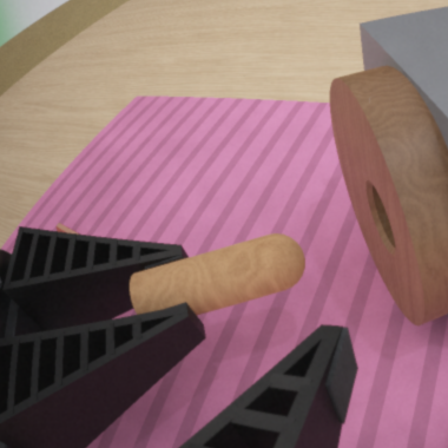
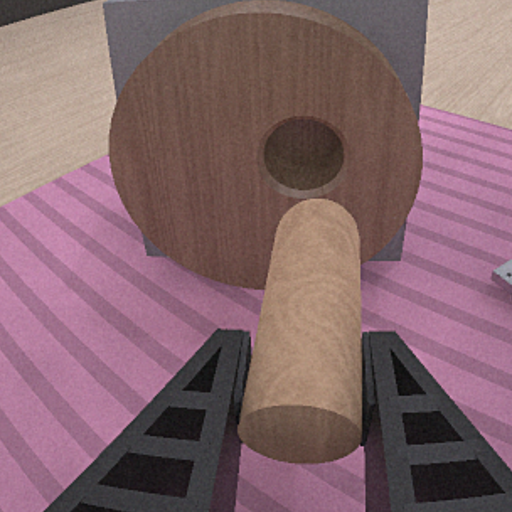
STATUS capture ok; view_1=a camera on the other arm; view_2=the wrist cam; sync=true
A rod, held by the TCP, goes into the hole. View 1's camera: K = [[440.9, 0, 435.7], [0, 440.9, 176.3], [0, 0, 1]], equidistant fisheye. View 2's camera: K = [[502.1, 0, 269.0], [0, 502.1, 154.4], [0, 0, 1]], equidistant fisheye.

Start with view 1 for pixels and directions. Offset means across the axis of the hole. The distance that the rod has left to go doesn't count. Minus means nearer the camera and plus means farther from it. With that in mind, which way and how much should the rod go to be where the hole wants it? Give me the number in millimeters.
+2.8 mm
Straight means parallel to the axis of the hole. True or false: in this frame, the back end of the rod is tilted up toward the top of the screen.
True
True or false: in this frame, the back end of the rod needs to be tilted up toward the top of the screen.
False
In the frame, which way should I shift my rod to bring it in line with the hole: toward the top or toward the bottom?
top
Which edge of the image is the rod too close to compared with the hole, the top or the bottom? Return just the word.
bottom
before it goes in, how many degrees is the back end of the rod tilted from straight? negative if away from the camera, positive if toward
-2°
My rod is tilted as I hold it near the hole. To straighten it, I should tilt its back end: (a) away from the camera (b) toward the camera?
b
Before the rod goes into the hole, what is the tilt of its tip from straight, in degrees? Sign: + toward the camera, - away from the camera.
+2°
